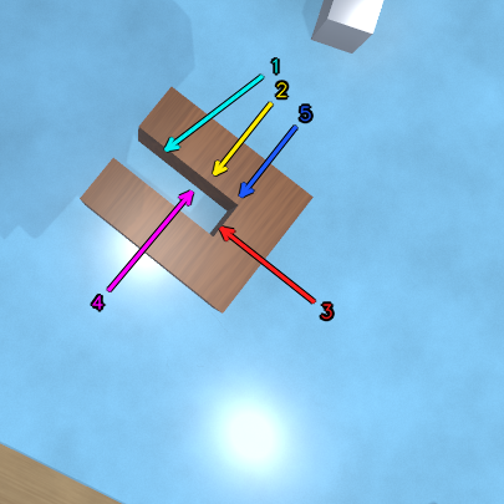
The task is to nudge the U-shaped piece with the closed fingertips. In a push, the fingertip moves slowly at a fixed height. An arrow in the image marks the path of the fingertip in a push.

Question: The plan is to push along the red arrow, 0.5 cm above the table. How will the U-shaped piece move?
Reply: It slides along with almost no turn.
